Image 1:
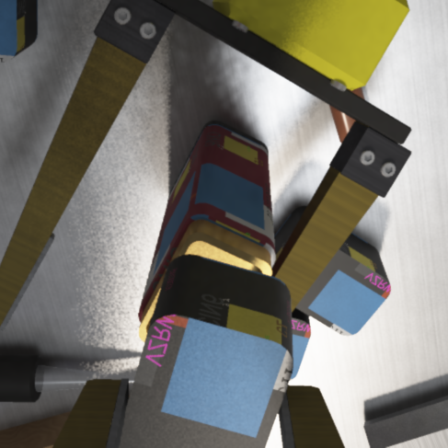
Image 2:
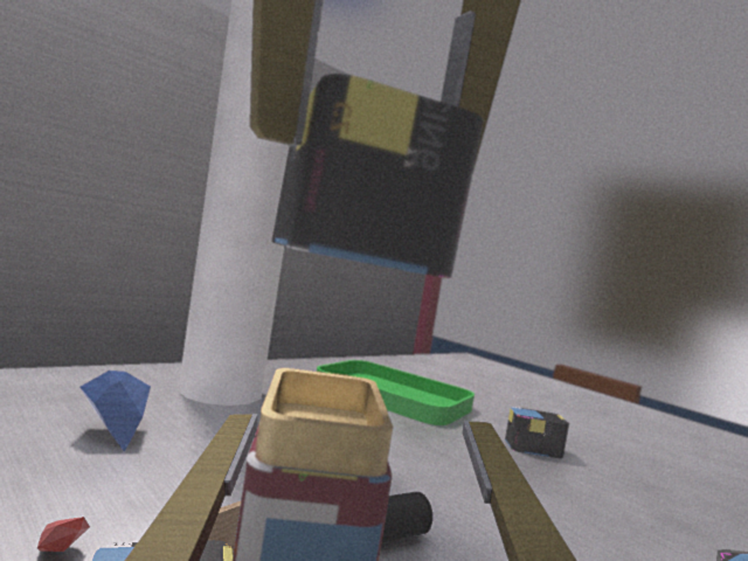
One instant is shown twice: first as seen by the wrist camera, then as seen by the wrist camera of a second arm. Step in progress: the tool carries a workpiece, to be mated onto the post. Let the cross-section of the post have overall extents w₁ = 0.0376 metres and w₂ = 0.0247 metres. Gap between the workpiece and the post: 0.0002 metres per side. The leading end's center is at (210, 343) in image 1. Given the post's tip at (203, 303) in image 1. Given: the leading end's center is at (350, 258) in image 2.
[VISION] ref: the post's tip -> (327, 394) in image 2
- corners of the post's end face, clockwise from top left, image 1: (192, 227), (276, 267), (213, 373), (133, 338)
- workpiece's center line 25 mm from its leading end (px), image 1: (200, 409)
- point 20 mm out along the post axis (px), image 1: (199, 344)
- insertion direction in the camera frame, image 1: [0.04, -0.34, 0.94]
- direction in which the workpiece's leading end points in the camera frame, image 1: [0.07, -0.32, 0.94]
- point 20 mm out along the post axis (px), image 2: (341, 303)
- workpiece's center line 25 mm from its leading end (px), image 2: (375, 133)
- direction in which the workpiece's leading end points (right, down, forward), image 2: [-0.19, 0.98, 0.05]
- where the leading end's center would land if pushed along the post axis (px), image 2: (327, 405)
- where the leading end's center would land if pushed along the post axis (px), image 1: (215, 281)
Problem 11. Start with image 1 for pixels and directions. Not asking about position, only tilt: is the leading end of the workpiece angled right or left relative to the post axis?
right
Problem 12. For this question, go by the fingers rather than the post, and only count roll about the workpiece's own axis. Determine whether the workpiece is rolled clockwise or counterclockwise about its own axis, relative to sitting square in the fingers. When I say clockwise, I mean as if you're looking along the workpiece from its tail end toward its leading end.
clockwise
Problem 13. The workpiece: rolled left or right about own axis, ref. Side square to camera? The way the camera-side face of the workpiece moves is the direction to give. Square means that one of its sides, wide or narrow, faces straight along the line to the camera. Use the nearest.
right
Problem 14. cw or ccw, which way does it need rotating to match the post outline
cw
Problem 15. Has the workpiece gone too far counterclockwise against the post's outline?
Yes
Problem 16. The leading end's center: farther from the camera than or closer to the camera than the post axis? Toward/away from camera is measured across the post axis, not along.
closer
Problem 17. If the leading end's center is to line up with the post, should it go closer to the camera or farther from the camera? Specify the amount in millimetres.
farther, 7 mm
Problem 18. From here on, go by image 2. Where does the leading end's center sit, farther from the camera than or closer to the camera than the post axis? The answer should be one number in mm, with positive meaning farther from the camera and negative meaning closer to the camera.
-7
